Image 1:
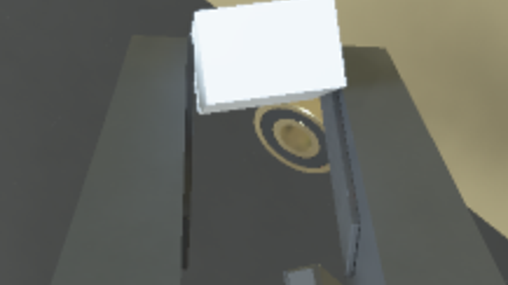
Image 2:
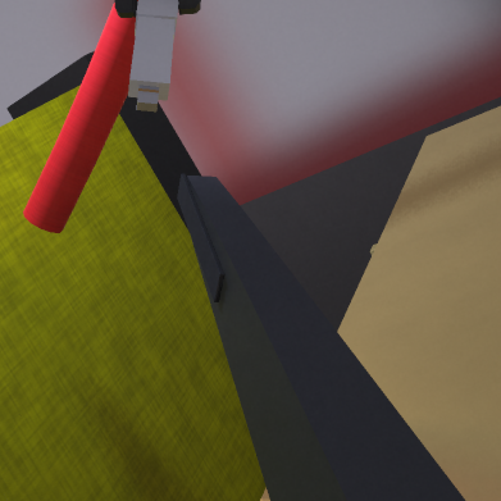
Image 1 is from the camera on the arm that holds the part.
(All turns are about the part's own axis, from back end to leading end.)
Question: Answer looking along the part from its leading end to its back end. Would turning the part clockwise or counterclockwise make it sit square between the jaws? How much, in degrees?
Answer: Counterclockwise, 10°

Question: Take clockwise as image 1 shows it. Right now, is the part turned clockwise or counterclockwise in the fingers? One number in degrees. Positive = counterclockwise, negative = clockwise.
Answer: +10

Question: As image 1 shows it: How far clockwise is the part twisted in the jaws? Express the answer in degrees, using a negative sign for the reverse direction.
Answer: -10

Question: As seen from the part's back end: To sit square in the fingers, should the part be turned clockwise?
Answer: Yes
